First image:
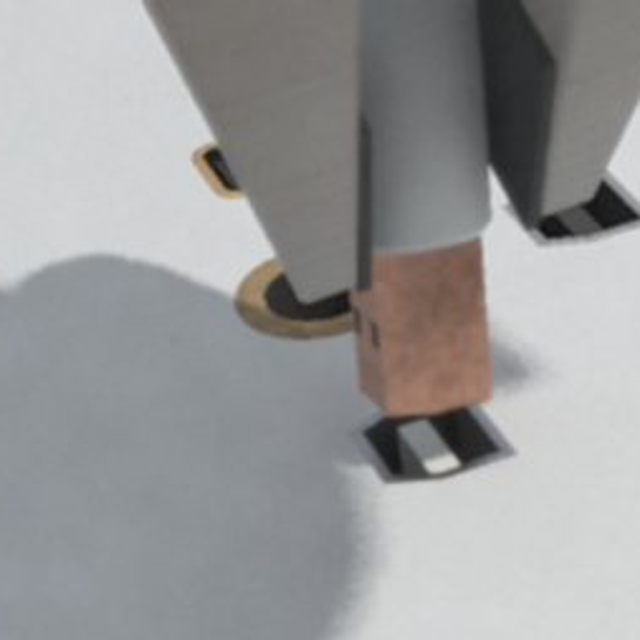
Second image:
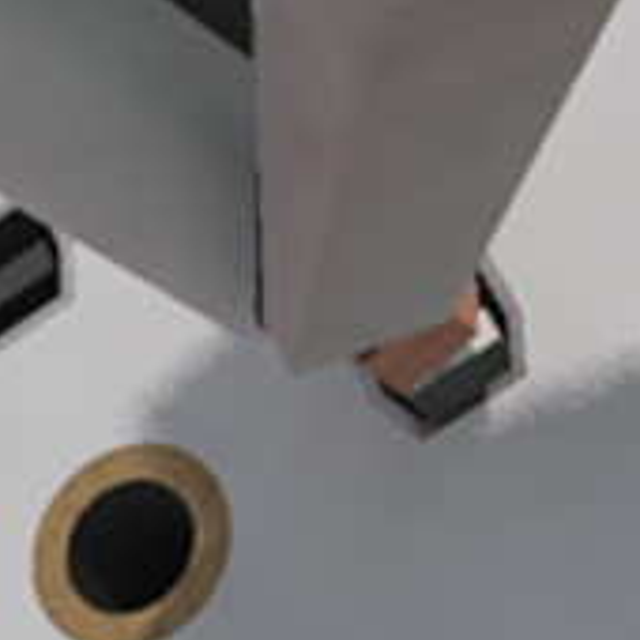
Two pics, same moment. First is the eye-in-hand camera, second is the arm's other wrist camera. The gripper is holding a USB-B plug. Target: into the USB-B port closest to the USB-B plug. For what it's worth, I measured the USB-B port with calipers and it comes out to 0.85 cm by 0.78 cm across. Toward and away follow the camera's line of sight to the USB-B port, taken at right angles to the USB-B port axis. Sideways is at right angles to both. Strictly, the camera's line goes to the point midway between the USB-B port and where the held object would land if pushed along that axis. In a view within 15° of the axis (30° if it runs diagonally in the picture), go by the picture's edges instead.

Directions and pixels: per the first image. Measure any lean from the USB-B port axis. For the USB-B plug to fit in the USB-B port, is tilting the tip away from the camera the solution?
Yes

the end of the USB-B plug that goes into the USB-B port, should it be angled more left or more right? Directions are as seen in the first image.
right

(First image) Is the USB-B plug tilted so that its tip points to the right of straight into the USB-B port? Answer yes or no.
no

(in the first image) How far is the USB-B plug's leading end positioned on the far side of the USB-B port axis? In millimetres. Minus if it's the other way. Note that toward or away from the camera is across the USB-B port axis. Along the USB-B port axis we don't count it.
-0.1
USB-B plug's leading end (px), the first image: [422, 395]
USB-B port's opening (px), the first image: [427, 437]
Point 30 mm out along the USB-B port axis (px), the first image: [381, 44]
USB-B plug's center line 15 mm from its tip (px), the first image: [404, 183]
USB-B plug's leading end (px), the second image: [420, 320]
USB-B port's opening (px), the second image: [440, 347]
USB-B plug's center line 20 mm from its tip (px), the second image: [206, 179]
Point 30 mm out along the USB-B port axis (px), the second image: [239, 95]
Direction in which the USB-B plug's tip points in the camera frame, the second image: [0.62, 0.21, 0.75]
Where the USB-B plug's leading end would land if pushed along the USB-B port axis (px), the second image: [441, 346]
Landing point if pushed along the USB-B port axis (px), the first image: [427, 438]

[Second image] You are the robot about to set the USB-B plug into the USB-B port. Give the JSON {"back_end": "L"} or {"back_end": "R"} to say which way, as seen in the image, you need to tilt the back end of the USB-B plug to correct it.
{"back_end": "R"}

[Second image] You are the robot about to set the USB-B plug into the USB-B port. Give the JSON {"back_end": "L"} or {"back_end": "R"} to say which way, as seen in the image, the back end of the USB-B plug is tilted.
{"back_end": "L"}
